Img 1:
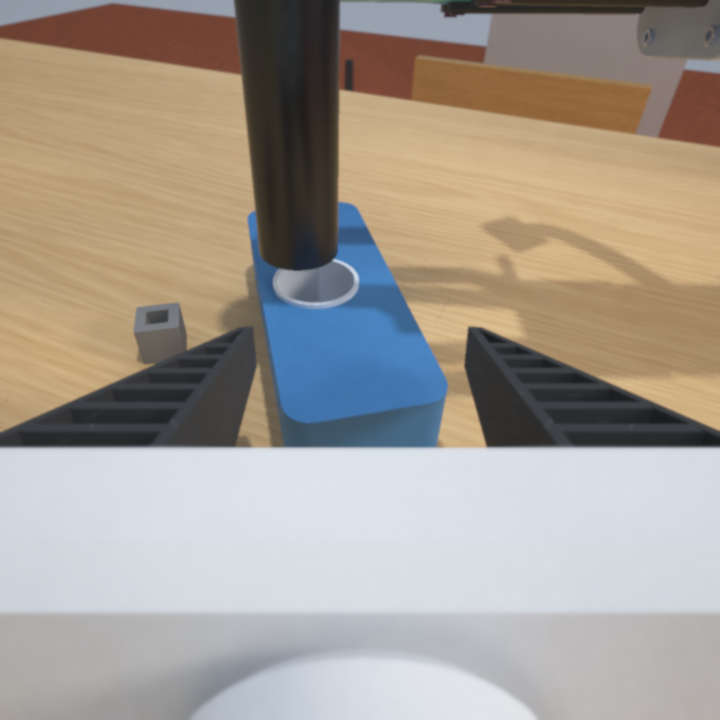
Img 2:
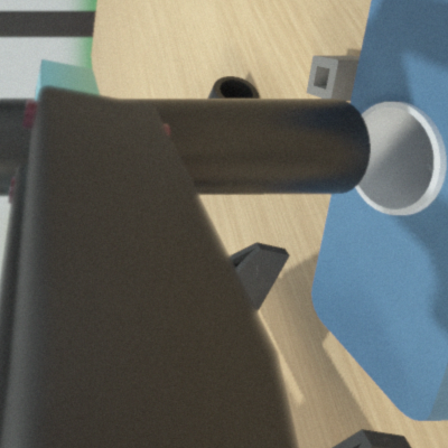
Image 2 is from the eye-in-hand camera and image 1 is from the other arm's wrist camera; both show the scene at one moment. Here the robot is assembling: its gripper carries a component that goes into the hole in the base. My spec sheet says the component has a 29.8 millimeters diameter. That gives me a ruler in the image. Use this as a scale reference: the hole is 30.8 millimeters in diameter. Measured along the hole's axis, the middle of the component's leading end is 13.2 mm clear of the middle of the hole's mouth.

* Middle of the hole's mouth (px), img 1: (316, 279)
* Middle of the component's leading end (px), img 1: (299, 249)
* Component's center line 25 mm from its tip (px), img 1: (296, 186)
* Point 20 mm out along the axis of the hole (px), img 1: (314, 234)
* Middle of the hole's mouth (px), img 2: (387, 157)
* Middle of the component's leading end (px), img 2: (333, 146)
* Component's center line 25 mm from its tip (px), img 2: (255, 146)
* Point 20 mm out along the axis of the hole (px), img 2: (322, 158)
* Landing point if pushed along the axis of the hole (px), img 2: (374, 146)
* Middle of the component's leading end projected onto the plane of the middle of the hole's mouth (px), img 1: (300, 278)
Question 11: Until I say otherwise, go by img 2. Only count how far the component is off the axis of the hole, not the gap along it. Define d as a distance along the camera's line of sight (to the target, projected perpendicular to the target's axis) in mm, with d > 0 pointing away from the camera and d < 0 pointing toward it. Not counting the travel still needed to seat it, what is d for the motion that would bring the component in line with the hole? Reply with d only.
-4.9
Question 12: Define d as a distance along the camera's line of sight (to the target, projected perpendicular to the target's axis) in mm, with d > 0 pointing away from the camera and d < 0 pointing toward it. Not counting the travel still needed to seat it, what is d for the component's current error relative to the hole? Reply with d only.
4.9
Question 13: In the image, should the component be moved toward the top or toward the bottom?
Bottom
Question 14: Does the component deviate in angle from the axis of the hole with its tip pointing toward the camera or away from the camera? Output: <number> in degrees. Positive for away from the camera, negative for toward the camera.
1
